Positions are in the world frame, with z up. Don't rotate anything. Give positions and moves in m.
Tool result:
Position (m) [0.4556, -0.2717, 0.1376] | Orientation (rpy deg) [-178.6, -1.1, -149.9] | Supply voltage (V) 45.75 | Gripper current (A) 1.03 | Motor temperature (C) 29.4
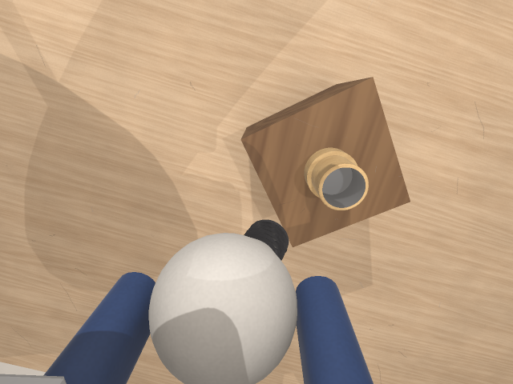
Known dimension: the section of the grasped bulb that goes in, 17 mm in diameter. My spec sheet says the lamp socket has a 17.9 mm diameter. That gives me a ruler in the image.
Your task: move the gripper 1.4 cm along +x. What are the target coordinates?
[0.4696, -0.2717, 0.1376]
